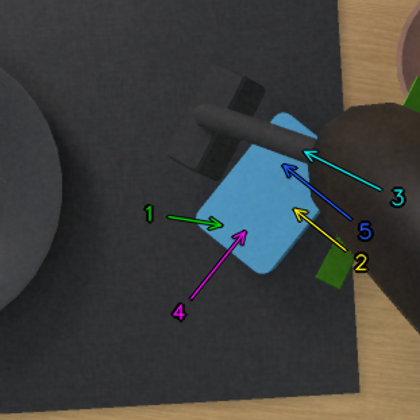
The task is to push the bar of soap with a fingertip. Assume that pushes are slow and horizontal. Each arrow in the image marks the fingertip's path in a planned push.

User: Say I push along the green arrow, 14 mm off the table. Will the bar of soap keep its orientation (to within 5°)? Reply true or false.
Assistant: false
